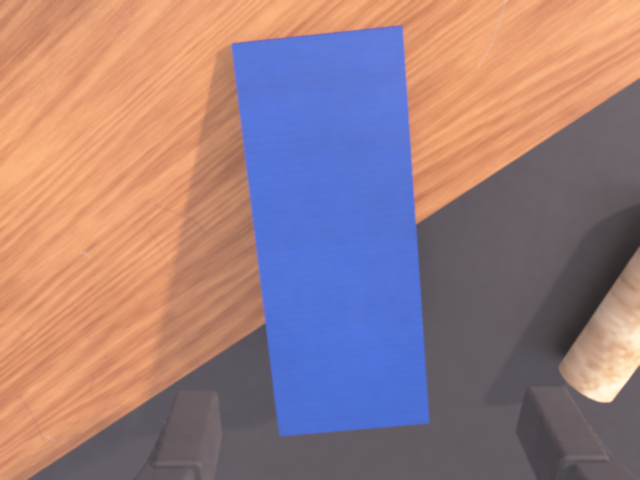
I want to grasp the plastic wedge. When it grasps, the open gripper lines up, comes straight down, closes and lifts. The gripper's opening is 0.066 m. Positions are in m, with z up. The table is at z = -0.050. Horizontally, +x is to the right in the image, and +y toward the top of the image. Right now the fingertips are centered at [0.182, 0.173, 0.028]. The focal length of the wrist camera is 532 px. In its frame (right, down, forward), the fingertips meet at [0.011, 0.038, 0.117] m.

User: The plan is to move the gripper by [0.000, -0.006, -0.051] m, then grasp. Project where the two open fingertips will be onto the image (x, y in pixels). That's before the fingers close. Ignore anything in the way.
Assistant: [245, 303] and [457, 302]

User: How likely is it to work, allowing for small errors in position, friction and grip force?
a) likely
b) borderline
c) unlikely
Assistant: b
